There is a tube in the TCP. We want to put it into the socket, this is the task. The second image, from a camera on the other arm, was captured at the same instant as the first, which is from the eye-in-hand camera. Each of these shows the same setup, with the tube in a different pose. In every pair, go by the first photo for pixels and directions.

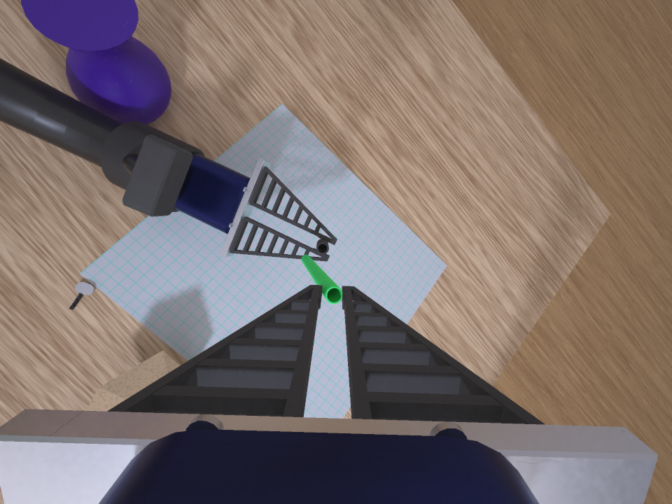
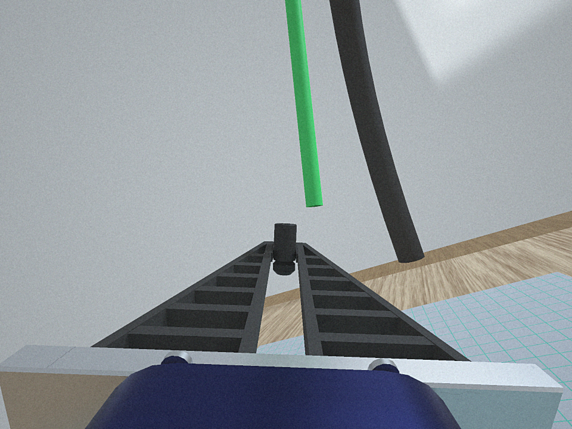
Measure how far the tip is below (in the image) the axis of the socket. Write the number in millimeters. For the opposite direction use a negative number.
7
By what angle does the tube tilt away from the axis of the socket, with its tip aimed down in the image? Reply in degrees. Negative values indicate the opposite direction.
4.7
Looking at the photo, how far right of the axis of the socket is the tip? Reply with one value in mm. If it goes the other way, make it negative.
-14
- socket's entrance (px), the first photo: (322, 248)
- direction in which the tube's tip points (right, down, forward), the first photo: [-0.19, -0.09, 0.98]

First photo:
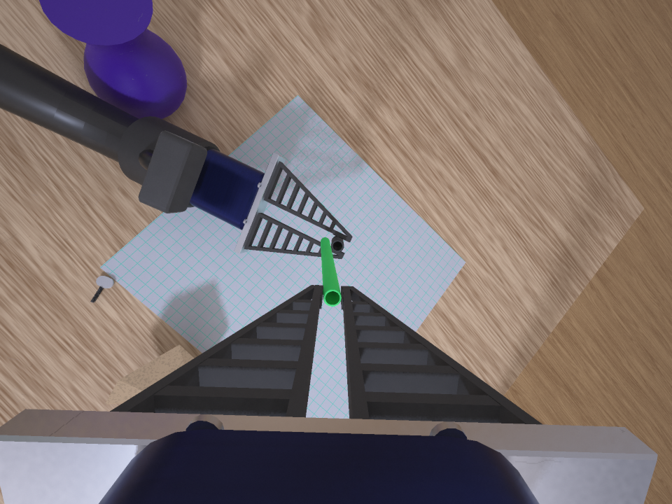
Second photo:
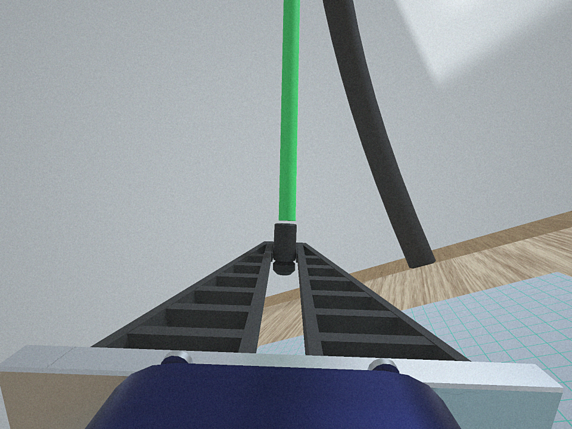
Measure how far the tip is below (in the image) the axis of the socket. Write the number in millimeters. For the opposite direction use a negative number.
-4
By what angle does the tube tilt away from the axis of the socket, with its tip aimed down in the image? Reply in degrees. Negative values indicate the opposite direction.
-0.5
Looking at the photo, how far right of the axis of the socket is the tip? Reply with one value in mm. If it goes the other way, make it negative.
-10
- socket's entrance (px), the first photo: (337, 246)
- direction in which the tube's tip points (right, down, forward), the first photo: [-0.06, -0.21, 0.97]

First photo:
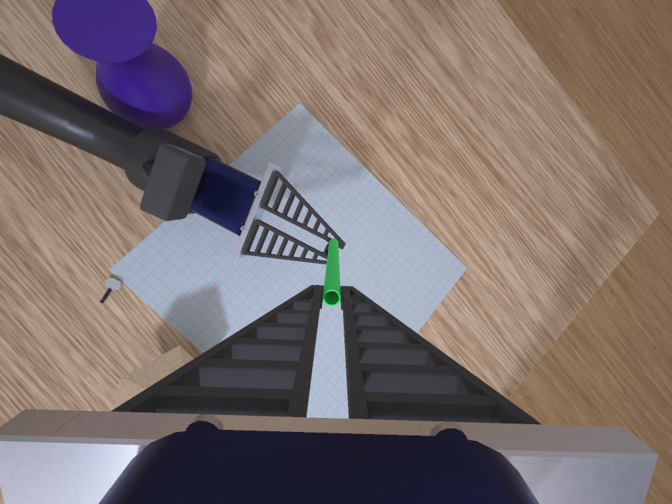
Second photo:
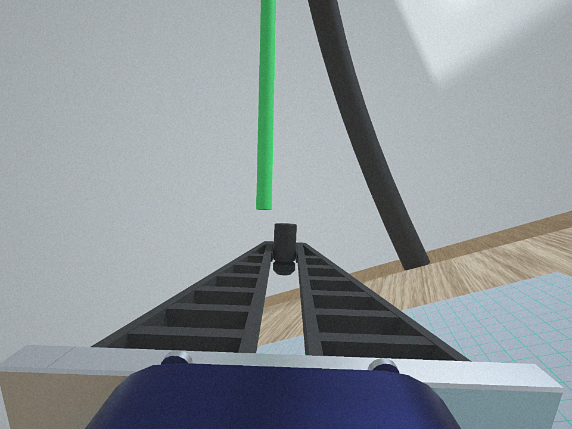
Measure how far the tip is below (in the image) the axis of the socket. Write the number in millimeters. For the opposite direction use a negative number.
-10
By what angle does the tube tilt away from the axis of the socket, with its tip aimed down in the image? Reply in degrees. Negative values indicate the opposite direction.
-0.1
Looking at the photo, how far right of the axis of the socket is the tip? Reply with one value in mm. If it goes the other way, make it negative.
4
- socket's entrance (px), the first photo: (329, 253)
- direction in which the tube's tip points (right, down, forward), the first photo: [0.00, -0.21, 0.98]

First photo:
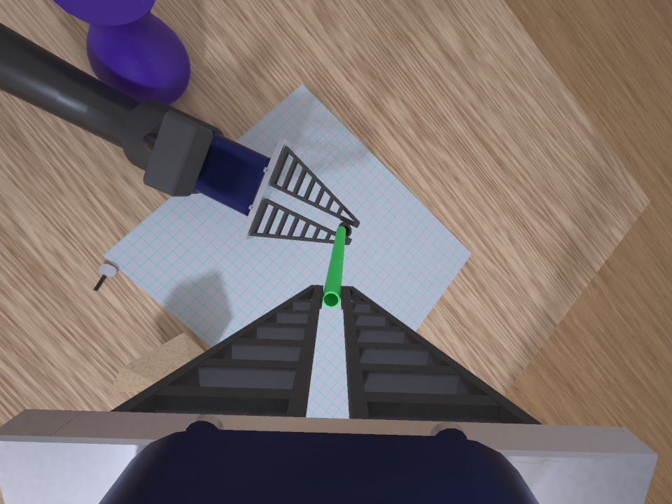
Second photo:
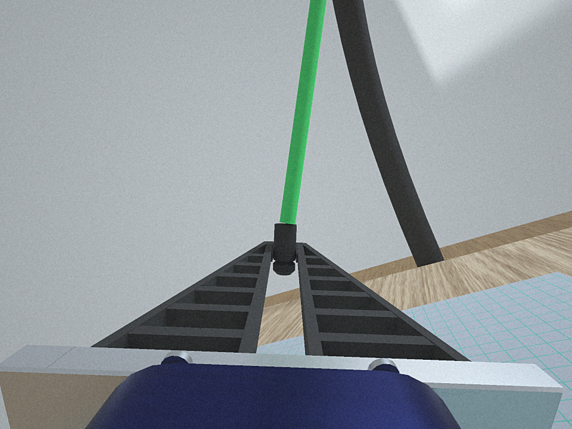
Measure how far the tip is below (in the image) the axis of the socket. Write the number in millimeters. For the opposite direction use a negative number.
-1
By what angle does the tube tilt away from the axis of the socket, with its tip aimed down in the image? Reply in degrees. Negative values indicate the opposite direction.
-5.0
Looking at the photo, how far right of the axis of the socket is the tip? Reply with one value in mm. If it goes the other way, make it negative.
-3
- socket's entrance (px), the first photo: (345, 231)
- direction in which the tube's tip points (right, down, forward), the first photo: [0.05, -0.29, 0.96]
